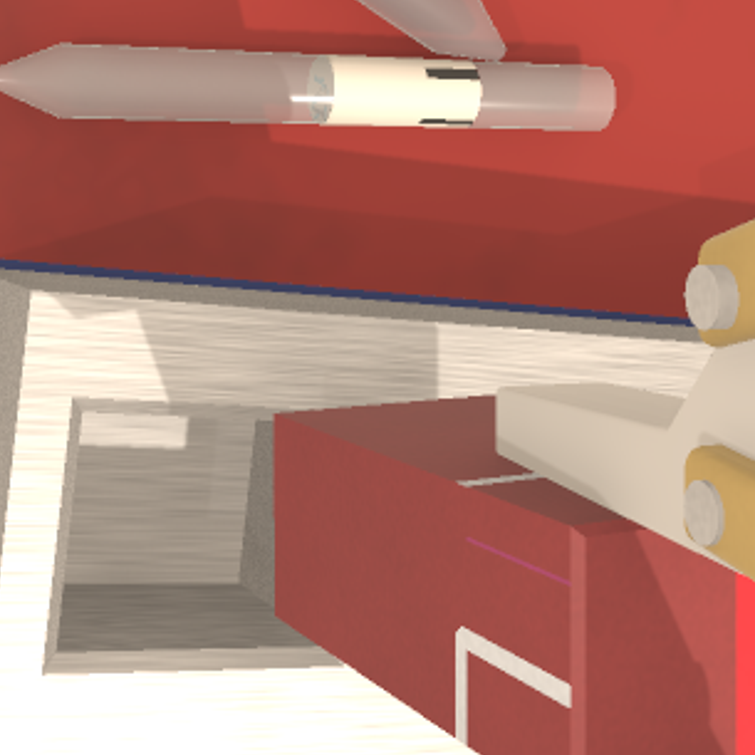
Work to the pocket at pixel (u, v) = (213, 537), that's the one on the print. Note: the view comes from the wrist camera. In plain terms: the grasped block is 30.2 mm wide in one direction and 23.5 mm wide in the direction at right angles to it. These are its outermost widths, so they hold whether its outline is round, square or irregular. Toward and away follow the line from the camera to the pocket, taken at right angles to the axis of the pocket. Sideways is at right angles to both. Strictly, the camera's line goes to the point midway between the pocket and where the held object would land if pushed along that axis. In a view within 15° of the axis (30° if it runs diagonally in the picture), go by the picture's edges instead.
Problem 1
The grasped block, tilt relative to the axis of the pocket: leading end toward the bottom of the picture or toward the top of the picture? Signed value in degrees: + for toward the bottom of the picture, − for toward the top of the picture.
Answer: 1
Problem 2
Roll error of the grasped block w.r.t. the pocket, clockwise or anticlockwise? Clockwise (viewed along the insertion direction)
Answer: anticlockwise
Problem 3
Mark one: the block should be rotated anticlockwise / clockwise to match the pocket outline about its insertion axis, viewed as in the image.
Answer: clockwise
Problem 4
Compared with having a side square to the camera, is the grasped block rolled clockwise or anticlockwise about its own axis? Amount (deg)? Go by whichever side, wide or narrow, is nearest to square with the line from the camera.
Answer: anticlockwise, 26°
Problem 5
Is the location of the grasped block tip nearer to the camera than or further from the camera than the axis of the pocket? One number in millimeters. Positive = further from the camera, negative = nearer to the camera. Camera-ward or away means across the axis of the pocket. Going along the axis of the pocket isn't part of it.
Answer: 13.0
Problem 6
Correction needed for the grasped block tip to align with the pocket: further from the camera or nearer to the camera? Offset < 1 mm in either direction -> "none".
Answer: nearer
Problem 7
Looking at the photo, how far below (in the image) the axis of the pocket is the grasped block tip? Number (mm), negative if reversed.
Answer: -14.0
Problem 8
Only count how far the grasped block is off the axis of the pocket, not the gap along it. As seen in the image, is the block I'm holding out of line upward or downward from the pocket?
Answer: upward
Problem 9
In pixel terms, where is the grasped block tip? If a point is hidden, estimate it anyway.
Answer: (385, 499)
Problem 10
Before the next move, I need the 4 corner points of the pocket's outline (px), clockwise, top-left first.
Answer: (86, 414), (355, 426), (331, 651), (60, 657)
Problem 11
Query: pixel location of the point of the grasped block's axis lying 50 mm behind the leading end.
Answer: (649, 614)
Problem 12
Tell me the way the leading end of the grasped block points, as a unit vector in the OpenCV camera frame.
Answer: [-0.43, -0.02, 0.90]
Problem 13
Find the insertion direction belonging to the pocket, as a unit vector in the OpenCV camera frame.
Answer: [-0.41, -0.02, 0.91]
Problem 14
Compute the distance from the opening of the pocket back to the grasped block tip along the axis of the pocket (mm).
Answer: 9.7 mm
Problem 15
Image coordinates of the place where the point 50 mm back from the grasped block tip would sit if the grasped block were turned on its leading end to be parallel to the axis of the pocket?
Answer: (637, 620)
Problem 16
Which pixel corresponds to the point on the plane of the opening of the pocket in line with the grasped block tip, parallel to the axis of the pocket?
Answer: (350, 483)
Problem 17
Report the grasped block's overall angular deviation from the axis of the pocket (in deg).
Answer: 2°
